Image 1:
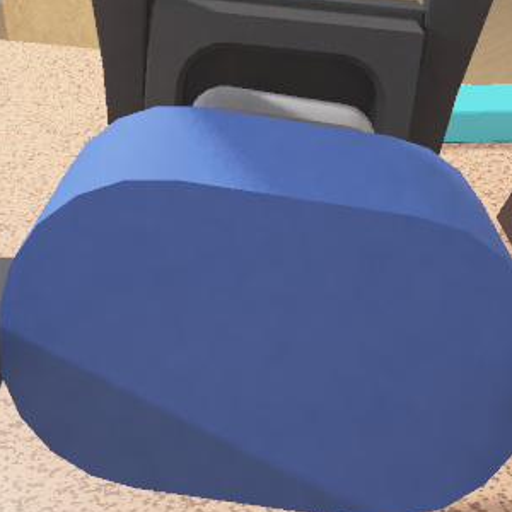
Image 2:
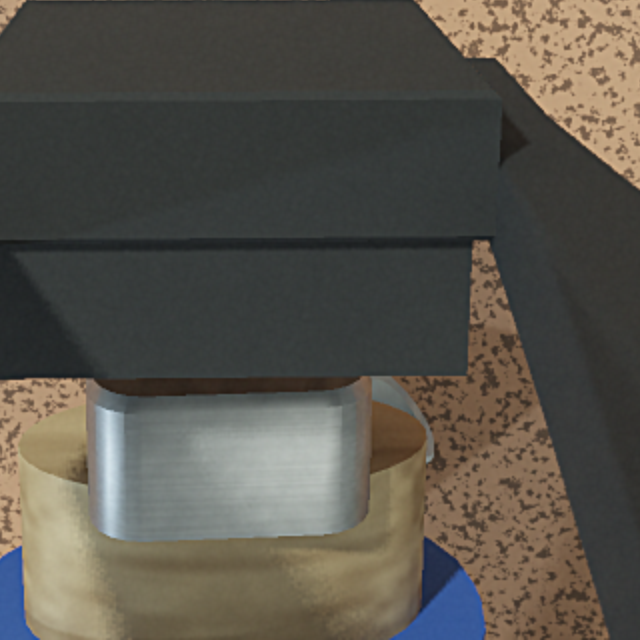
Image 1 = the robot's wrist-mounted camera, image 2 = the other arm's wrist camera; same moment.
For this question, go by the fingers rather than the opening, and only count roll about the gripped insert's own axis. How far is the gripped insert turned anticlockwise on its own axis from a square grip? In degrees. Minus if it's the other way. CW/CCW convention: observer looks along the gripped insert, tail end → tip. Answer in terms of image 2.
-8

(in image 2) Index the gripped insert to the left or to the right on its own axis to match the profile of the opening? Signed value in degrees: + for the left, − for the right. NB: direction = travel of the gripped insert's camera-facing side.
3

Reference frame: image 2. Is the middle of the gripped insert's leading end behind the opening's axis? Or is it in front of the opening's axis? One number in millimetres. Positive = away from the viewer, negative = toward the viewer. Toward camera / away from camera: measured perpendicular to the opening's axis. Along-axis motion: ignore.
3

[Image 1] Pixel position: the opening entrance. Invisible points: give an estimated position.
x=274, y=151

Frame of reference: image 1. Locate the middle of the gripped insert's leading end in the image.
x=272, y=183

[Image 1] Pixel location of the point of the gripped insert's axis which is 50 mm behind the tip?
x=270, y=321

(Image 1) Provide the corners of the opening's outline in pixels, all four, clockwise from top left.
x=185, y=44, x=384, y=65, x=357, y=251, x=171, y=232

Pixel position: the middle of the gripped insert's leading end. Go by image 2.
x=223, y=335

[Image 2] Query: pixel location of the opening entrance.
x=223, y=285

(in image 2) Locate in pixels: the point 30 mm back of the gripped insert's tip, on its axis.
x=224, y=606

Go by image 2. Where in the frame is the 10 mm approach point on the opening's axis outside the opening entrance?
x=223, y=383

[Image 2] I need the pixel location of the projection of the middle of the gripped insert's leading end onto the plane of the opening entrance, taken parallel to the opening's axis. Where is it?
x=223, y=274

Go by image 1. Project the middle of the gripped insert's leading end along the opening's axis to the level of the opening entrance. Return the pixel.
x=272, y=170

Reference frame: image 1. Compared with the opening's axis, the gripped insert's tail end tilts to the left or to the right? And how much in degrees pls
0 degrees
